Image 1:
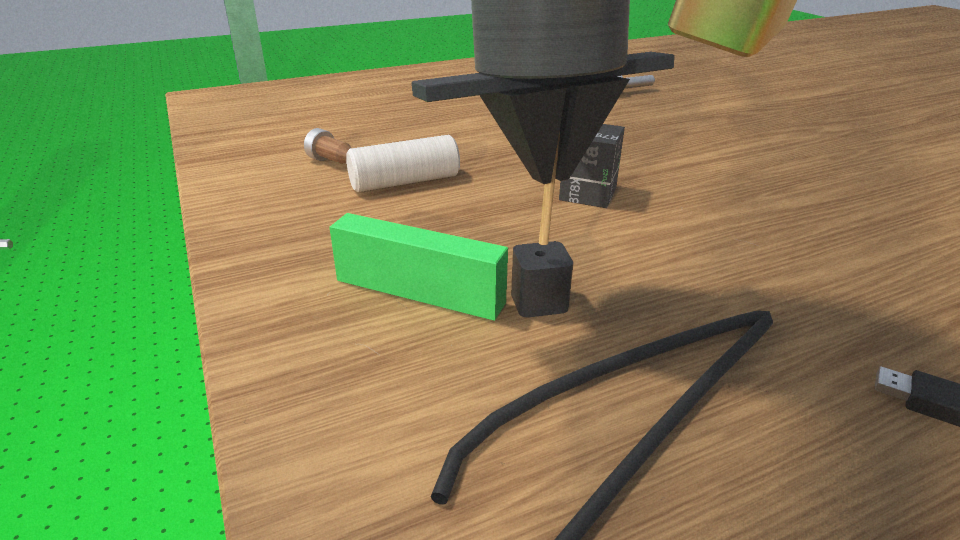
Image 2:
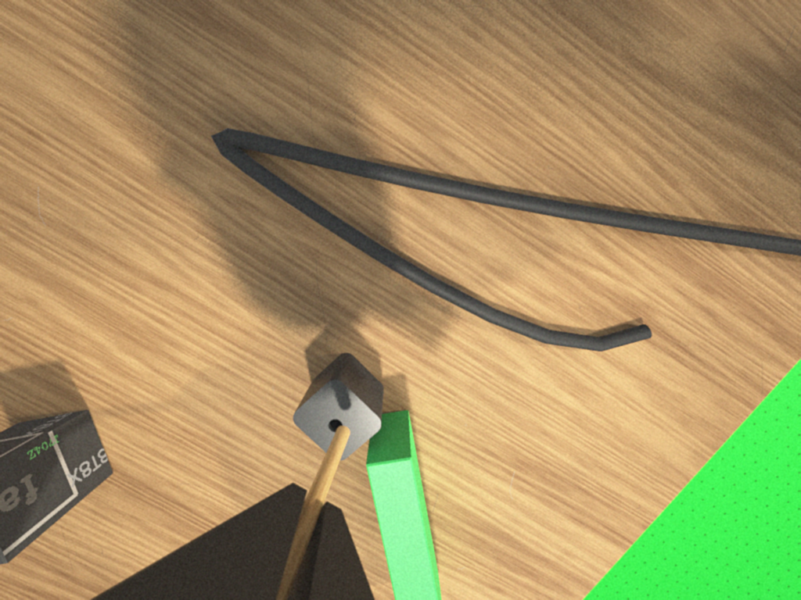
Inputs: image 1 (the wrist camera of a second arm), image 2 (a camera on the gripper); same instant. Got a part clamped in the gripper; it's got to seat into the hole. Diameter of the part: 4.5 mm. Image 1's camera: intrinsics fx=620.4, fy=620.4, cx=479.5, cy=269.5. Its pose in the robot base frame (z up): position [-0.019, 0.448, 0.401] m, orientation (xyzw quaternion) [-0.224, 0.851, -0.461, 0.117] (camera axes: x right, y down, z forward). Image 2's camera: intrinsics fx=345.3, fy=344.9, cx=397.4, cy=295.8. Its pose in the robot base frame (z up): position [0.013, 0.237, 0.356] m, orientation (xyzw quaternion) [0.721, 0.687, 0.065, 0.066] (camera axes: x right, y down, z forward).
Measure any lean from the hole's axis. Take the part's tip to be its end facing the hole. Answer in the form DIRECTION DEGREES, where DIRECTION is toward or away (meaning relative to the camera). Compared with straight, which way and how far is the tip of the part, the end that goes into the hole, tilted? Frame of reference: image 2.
toward 2.2
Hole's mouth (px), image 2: (335, 425)
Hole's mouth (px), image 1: (540, 253)
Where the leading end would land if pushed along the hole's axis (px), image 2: (347, 417)
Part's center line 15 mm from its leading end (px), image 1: (546, 213)
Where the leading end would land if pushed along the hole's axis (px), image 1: (542, 259)
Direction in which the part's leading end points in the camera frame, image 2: [0.09, -0.20, 0.98]
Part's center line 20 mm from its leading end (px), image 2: (325, 474)
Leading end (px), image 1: (543, 243)
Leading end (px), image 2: (343, 431)
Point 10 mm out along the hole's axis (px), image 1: (541, 235)

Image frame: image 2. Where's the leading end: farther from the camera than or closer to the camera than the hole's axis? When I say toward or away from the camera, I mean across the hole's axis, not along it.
Closer
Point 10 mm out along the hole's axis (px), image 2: (330, 442)

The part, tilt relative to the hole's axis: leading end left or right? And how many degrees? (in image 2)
4.8° right

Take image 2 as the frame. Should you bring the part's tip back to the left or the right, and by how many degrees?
The left, 4.8°

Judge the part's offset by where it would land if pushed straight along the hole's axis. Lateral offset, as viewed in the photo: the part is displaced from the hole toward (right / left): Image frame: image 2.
Right

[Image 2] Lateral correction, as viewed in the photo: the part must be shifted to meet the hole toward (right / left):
Left

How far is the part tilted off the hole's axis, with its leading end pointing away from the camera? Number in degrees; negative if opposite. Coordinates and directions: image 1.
-5.0

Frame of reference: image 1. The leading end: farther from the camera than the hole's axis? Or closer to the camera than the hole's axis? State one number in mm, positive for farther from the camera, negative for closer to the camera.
-5.3

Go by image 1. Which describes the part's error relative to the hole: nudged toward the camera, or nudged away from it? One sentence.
It's nudged toward the camera.
